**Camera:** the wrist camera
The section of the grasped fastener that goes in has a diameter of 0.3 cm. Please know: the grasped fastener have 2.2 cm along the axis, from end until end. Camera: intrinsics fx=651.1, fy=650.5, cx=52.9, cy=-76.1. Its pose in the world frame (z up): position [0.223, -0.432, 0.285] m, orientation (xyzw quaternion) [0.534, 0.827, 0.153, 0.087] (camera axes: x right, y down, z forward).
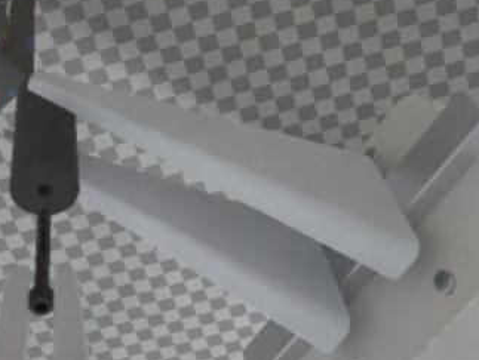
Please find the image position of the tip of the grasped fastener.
[44, 213]
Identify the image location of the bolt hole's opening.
[44, 190]
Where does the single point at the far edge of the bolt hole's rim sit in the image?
[44, 196]
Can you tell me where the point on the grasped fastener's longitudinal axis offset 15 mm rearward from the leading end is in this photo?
[42, 273]
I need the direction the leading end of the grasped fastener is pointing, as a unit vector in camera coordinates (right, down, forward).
[0.01, -0.34, 0.94]
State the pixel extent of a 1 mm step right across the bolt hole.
4.6
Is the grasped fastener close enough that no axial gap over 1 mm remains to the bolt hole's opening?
No
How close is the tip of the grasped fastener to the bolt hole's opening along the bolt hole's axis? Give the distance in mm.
4 mm
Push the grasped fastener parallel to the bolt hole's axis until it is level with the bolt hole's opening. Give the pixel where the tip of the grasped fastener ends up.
[44, 198]
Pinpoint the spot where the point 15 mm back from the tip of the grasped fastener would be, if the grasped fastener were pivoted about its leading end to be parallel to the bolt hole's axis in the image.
[43, 275]
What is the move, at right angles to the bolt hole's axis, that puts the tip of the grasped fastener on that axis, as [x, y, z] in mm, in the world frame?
[-1.9, -0.8, 0.1]
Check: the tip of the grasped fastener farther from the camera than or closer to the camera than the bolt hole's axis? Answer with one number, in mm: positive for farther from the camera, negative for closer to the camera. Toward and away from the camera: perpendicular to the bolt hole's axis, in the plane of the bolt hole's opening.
2
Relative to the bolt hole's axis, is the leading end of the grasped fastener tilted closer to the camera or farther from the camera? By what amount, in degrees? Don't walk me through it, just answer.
2.4 degrees farther
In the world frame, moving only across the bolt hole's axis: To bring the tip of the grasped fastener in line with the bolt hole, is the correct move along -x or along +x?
-x
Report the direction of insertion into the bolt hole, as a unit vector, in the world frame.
[-0.04, 0.00, -1.00]
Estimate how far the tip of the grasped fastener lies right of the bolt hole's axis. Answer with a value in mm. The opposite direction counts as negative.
0
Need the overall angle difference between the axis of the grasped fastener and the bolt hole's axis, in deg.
2.6
